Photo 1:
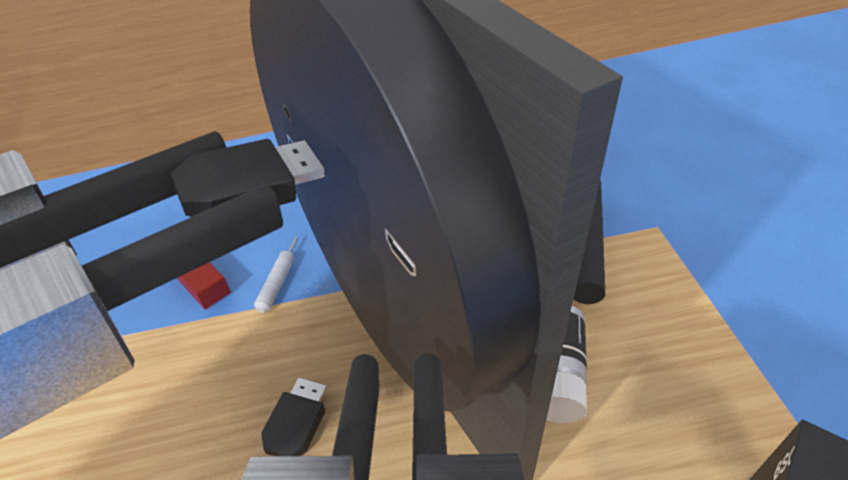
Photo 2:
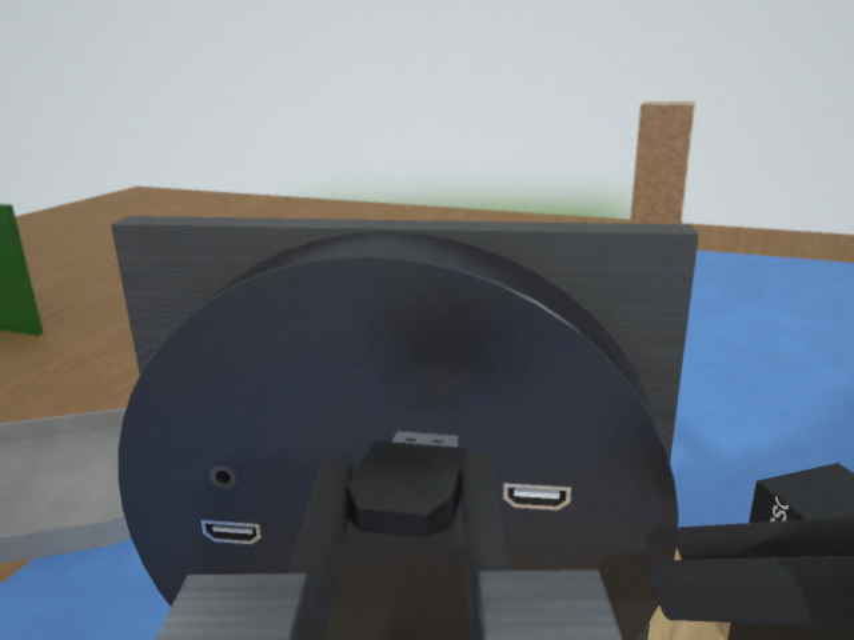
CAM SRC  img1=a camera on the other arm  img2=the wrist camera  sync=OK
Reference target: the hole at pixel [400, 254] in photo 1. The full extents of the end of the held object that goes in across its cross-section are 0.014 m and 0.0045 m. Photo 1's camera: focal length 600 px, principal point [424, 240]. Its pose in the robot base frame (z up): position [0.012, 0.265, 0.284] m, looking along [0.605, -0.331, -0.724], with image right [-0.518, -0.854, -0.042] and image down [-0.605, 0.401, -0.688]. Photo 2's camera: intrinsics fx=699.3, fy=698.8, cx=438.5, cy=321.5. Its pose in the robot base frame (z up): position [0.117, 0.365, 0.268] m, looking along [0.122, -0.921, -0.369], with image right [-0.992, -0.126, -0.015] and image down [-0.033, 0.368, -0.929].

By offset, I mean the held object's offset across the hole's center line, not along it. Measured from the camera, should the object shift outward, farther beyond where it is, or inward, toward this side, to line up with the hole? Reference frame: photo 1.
Inward
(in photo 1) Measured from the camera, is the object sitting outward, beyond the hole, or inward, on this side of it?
Outward
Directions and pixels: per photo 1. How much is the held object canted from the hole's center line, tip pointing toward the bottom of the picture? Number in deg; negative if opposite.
7
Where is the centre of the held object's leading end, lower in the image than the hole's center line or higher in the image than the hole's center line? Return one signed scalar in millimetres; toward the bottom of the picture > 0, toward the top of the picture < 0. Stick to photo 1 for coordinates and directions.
-32.4
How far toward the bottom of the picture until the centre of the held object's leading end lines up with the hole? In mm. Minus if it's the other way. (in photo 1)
32.4
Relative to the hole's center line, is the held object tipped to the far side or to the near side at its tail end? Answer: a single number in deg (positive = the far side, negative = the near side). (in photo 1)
-3
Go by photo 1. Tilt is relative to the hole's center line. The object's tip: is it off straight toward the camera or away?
Away, by 3°.
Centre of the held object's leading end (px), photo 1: [315, 160]
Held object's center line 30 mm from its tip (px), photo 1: [201, 188]
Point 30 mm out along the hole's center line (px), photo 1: [299, 302]
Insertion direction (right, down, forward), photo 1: [0.85, -0.40, 0.33]
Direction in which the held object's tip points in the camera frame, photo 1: [0.87, -0.28, 0.40]
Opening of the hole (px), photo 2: [536, 497]
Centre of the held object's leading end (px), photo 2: [427, 442]
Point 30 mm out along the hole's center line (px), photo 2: [537, 582]
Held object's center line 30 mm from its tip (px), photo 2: [398, 507]
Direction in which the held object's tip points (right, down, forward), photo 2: [0.17, -0.24, 0.96]
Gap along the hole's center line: 10.3 mm
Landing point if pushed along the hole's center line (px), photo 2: [433, 419]
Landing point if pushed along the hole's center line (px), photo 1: [349, 147]
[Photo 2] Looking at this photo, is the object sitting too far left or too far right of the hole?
It's sitting too far left.
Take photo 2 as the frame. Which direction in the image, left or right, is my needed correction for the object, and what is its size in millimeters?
Right, 27.2 mm
